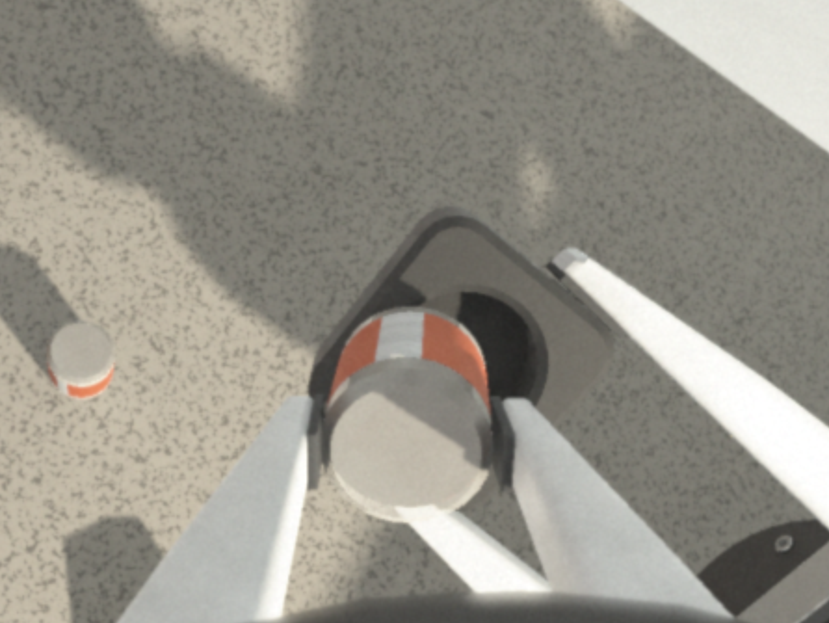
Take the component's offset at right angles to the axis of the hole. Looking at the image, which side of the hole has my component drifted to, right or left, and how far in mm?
Left, 10.1 mm
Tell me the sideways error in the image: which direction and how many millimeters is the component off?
Left, 10.1 mm
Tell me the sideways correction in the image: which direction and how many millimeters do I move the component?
Right, 10.1 mm
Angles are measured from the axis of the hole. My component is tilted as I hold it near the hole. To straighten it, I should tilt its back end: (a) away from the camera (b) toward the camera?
b
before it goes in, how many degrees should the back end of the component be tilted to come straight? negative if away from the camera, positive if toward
+5°
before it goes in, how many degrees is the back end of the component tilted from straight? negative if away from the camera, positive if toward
-5°
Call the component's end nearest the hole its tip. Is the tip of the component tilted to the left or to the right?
The tip is tilted to the right.
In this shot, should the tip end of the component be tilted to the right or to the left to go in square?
It should be tilted to the left.
